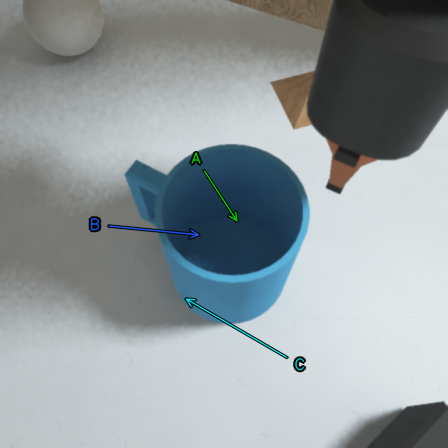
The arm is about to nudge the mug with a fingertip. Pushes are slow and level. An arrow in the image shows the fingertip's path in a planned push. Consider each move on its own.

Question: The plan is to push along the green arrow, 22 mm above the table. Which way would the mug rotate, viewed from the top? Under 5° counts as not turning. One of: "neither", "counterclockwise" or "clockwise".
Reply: clockwise

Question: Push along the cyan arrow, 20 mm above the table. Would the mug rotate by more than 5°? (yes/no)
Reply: yes

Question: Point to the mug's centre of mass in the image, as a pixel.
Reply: [222, 241]
